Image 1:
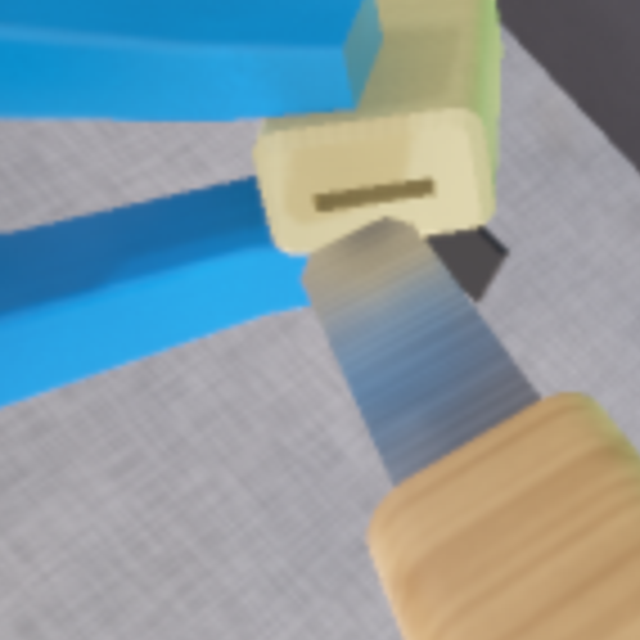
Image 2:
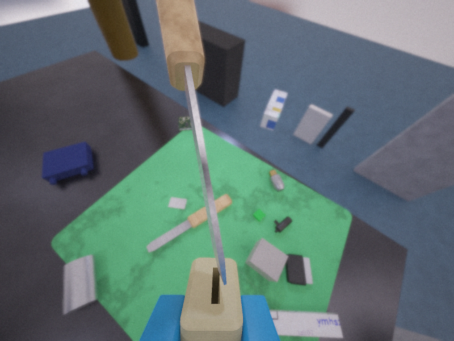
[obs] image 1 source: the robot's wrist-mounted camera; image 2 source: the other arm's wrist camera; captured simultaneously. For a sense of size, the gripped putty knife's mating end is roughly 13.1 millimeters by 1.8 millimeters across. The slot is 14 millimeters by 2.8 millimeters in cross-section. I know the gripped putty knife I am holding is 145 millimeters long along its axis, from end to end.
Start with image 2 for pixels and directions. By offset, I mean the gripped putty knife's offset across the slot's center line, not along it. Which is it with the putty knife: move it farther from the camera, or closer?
Move it farther from the camera, 3 mm.
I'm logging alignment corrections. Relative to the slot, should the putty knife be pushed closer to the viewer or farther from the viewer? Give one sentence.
It should be pushed farther from the viewer.
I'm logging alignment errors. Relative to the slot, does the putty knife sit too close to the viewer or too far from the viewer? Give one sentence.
It sits too close to the viewer.
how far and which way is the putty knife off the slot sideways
2 mm right
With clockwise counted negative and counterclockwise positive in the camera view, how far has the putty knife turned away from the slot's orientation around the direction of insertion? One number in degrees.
+13°
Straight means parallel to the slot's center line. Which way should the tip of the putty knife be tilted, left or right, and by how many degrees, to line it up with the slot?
Left, 13 degrees
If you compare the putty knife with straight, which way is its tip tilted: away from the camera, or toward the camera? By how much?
Toward the camera, 17 degrees
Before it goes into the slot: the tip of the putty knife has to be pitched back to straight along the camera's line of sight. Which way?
Away from the lens
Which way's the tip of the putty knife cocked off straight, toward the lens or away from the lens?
Toward
